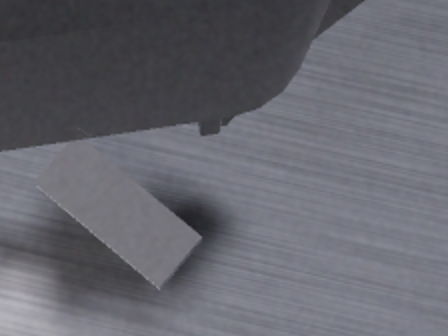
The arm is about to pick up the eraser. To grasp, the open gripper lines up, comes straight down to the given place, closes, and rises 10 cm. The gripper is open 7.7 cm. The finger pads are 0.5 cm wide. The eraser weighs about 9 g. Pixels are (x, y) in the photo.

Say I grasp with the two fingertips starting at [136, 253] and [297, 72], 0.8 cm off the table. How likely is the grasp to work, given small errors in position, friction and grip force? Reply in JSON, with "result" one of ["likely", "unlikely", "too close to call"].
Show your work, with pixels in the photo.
Way in: a finger hits the eraser at [142, 260].
Answer: {"result": "unlikely"}
